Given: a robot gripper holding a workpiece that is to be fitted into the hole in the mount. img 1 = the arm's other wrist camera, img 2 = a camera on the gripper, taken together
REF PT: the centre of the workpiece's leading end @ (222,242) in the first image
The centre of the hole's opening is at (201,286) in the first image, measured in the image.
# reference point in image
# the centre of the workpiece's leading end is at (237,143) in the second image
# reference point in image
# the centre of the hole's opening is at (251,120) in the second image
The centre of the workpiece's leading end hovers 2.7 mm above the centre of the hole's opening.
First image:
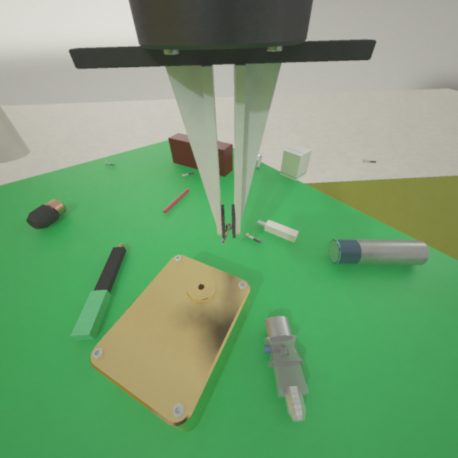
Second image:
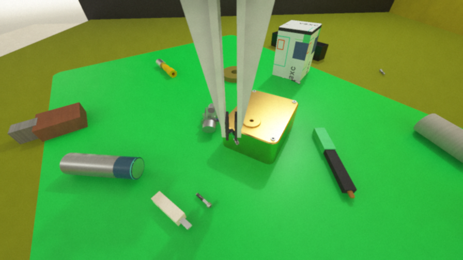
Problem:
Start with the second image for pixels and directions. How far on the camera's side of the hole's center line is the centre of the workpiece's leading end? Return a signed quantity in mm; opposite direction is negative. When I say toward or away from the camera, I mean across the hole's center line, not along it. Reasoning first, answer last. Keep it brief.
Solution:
The second image: tip at (237,143), hole at (251,120)
The first image: tip at (222,242), hole at (201,286)
Let g be the gap along the axis, d the offset away from the second image's camera, and s the offset to the right in the second image
s ≈ -12.2 mm
In the second image it looks -20.4 mm out along the axis: 0.77 g + 0.63 d + 0.03 s = -20.4
In the first image it looks 26.8 mm out along the axis: 0.54 g - 0.81 d + 0.24 s = 26.8
Solving: g = 2.6 mm, d = -35.0 mm
=> 35.0
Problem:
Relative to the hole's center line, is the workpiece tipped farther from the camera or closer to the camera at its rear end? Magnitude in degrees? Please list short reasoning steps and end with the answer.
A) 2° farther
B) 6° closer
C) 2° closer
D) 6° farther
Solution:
Tip at (237,143)
10 mm back along its center line: (233,136)
If it were straight, that would be at (237,135)
The difference has a component of 0.8 px closer to the camera
At about 0.84 px/mm, that's 0.8 / 0.84 = 1.0 mm
Its rear end leans asin(1.0 / 10) = 6° that way, so its tip points farther from the camera
=> B
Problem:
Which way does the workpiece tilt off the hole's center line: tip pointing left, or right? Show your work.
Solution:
Tip at (237,143)
10 mm back along its center line: (233,136)
If it were straight, that would be at (237,135)
The difference has a component of 3.9 px left
At about 1.21 px/mm, that's 3.9 / 1.21 = 3.2 mm
Its rear end leans asin(3.2 / 10) = 19° that way, so its tip points right
=> right
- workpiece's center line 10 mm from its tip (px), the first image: (226,232)
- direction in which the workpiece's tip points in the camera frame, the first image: [-0.30, 0.75, 0.59]
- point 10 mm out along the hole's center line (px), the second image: (252,112)
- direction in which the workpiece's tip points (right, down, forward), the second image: [0.35, 0.64, 0.69]
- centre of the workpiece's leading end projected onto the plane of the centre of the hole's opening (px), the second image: (237,145)
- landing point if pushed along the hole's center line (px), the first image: (222,245)
